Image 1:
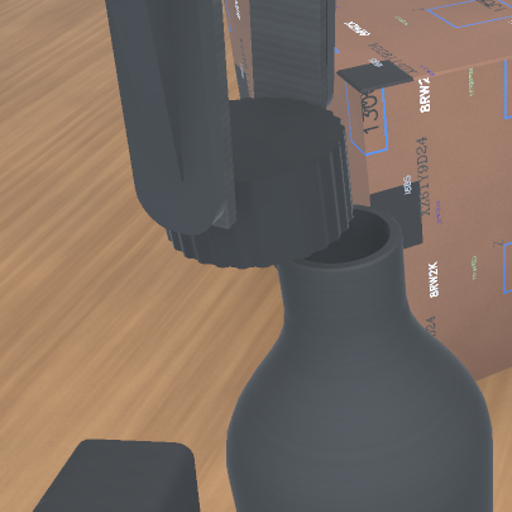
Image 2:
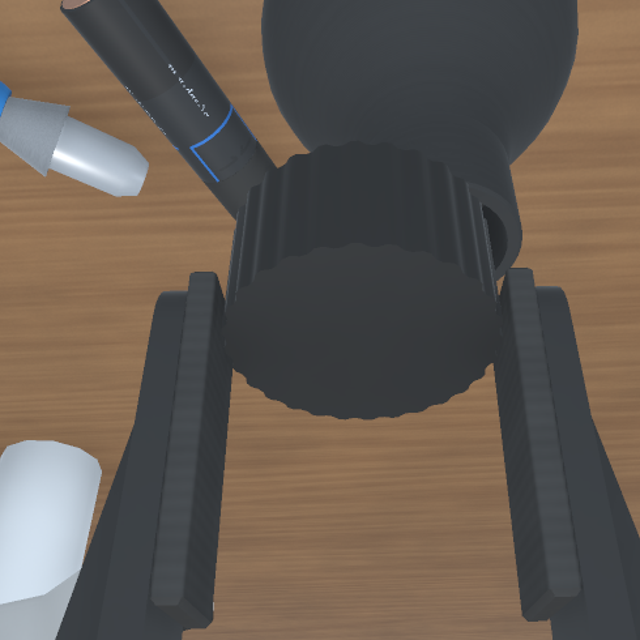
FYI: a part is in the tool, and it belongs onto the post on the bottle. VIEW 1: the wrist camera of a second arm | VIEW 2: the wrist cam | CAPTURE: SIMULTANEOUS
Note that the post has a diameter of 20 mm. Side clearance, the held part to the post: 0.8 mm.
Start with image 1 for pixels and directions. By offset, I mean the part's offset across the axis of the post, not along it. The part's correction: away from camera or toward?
Away from the camera.

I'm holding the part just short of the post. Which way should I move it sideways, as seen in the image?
Right.
